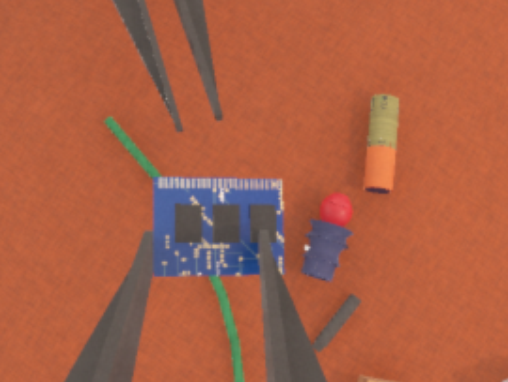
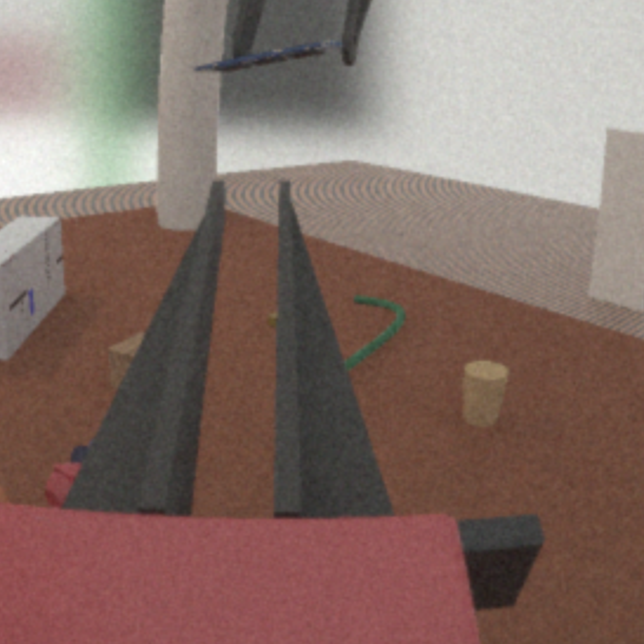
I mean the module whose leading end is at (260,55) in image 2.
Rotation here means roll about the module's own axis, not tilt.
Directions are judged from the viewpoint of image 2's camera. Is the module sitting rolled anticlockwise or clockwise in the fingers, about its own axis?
anticlockwise
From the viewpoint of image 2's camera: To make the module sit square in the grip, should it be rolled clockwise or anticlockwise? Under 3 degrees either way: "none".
clockwise
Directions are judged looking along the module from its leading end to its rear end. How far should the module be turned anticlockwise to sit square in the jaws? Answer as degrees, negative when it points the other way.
-12
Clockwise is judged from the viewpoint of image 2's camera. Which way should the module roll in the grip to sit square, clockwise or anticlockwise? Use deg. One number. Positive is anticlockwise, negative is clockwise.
-12
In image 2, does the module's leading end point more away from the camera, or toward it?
toward
